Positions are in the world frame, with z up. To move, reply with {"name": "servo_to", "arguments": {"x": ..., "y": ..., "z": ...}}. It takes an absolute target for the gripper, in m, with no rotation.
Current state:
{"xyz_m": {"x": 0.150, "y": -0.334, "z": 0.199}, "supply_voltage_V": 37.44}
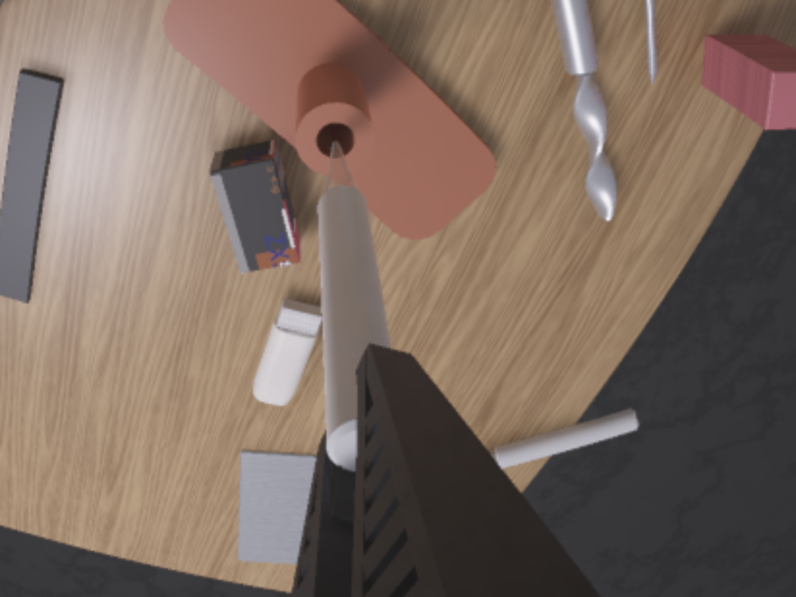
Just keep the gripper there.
{"name": "servo_to", "arguments": {"x": 0.150, "y": -0.334, "z": 0.199}}
